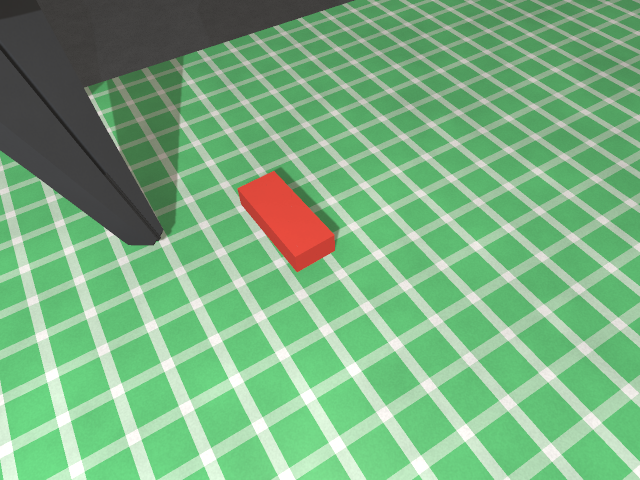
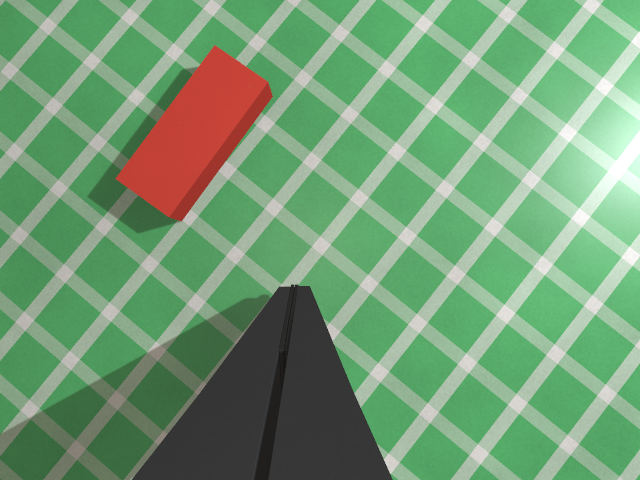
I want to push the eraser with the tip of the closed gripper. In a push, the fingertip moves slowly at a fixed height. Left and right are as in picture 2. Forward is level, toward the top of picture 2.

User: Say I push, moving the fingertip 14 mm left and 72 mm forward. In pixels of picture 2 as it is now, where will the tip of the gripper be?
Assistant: [255, 87]

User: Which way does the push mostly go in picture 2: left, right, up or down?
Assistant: up

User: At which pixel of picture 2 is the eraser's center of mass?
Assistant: [197, 135]

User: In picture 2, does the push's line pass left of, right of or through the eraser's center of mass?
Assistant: Right of it

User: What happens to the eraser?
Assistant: It slides, and turns counterclockwise by about 20° (seen from above).

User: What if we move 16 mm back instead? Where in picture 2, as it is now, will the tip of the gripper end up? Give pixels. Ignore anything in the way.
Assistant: [295, 359]

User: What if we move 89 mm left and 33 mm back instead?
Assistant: [11, 413]

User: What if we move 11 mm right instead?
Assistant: [331, 308]
